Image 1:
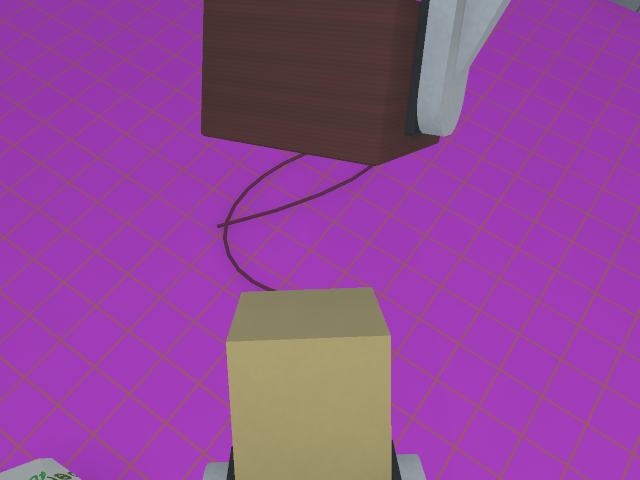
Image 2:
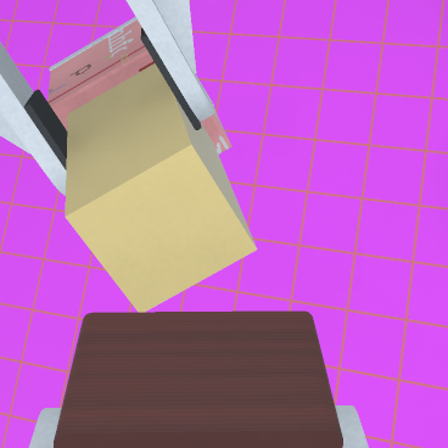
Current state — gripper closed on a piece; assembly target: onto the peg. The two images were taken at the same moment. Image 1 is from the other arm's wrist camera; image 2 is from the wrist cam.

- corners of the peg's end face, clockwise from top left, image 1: (241, 292), (372, 287), (390, 335), (225, 341)
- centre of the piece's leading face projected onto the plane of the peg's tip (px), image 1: (330, 289)
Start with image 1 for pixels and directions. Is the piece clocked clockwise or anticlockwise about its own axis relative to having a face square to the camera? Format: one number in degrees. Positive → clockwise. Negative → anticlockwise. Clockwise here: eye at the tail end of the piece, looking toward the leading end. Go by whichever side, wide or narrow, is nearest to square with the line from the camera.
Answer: 26
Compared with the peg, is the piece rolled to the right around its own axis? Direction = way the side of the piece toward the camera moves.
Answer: no
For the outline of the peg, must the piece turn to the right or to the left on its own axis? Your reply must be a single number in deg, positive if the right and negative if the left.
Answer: 29
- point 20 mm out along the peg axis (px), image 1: (303, 177)
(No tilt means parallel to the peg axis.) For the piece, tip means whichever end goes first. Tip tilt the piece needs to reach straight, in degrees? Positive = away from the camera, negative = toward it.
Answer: -6°
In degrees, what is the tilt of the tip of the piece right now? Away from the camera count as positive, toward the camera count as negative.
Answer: +6°
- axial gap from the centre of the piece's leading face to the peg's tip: 24.7 mm
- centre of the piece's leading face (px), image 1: (326, 139)
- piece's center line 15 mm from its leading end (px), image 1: (335, 39)
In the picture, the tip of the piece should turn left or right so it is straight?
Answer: right
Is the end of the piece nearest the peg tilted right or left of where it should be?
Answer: left
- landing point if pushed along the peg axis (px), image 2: (175, 292)
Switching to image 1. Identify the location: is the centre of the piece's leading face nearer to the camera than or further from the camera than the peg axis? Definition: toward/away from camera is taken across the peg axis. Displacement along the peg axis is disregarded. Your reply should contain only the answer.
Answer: further
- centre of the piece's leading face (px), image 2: (198, 402)
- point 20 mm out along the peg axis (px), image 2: (180, 312)
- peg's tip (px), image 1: (307, 311)
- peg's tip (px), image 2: (164, 233)
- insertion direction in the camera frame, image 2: [-0.16, -0.42, 0.89]
